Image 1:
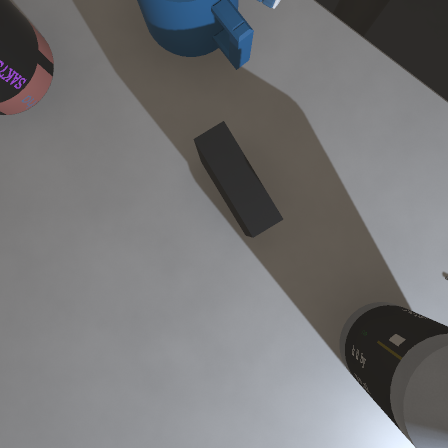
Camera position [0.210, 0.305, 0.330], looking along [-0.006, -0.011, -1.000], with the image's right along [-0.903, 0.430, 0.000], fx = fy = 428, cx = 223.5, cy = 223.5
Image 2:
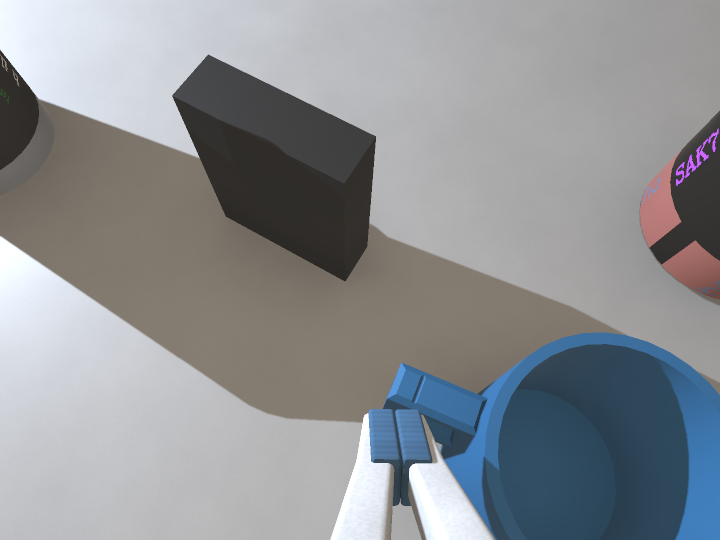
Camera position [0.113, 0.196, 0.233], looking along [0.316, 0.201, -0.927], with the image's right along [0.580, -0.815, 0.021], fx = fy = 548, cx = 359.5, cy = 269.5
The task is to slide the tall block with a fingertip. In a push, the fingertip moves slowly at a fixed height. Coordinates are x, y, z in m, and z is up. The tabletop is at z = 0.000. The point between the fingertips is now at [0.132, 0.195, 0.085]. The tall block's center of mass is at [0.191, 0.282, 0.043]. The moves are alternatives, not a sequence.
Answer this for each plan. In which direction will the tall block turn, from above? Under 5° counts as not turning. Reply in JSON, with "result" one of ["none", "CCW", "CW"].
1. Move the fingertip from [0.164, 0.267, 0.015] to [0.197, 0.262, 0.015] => {"result": "CCW"}
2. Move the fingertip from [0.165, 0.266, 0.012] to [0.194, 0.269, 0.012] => {"result": "CCW"}
